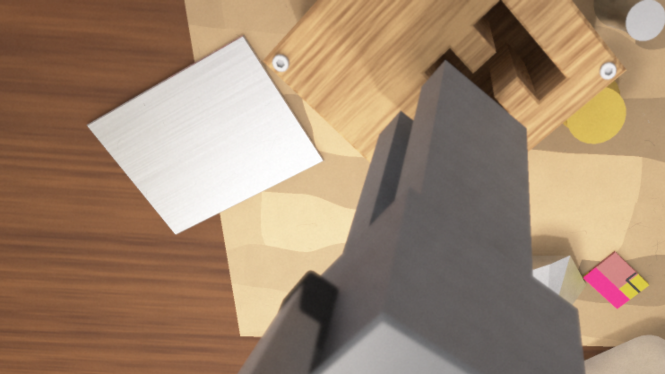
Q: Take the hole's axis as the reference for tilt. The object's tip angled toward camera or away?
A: toward
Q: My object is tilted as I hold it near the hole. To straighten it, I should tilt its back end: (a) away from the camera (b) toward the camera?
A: b
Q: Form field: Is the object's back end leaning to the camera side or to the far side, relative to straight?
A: The back end leans 9° to the far side.
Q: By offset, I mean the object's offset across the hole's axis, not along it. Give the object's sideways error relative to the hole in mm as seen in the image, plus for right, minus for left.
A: -18.2 mm
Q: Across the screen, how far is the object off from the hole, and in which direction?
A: 18.2 mm to the left
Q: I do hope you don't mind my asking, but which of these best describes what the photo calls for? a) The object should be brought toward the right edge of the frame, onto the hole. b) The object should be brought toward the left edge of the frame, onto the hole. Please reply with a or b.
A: a
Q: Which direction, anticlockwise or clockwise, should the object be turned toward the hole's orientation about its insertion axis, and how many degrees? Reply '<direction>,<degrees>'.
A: clockwise,6
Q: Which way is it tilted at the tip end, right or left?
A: right
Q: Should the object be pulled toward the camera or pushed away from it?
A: pulled
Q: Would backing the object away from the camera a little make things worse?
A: Yes
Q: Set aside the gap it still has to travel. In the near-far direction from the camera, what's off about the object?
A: It's too far from the camera.
